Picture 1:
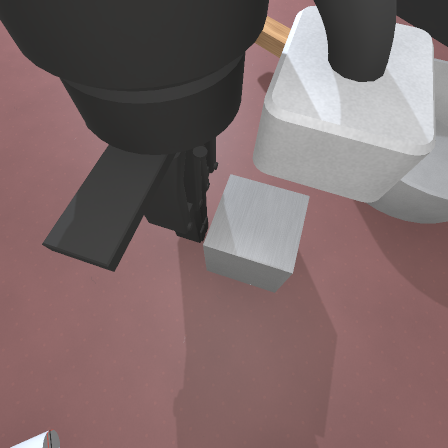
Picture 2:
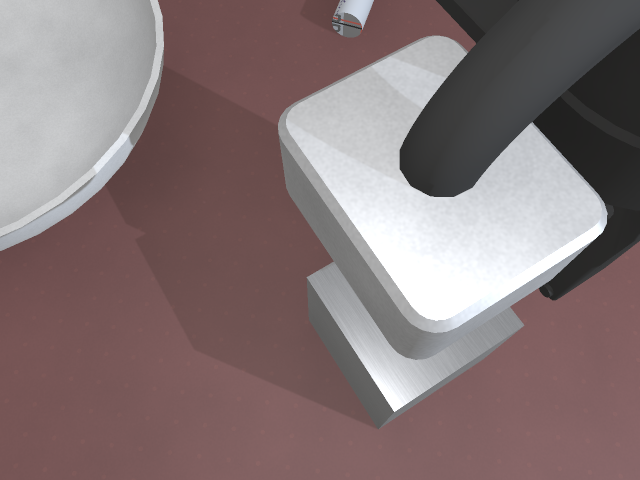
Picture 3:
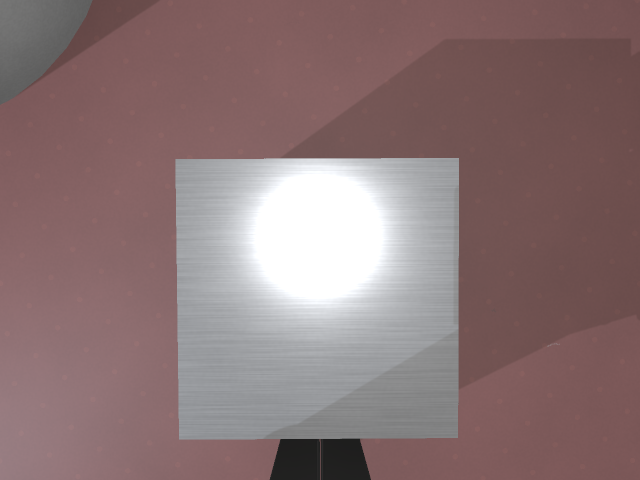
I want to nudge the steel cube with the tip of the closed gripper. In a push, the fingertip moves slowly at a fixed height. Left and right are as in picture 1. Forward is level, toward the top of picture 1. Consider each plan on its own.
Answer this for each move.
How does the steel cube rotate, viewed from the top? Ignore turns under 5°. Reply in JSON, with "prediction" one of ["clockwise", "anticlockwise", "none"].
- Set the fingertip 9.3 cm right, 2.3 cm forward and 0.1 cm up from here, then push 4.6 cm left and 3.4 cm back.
{"prediction": "clockwise"}
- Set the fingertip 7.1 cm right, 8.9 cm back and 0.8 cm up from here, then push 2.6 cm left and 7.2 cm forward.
{"prediction": "anticlockwise"}
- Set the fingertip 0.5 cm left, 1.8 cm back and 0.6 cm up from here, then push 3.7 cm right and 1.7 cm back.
{"prediction": "anticlockwise"}
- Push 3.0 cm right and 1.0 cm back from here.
{"prediction": "none"}
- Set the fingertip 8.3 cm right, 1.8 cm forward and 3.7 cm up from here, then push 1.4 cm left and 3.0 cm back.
{"prediction": "clockwise"}
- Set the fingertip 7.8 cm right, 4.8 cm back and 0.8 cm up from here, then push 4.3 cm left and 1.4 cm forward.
{"prediction": "clockwise"}
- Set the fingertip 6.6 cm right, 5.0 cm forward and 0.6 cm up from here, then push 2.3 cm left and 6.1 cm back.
{"prediction": "none"}
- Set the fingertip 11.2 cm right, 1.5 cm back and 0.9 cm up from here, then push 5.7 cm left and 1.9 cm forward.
{"prediction": "anticlockwise"}
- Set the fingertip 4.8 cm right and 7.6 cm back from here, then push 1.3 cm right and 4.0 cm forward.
{"prediction": "anticlockwise"}
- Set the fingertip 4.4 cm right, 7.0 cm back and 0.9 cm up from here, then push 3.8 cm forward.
{"prediction": "none"}
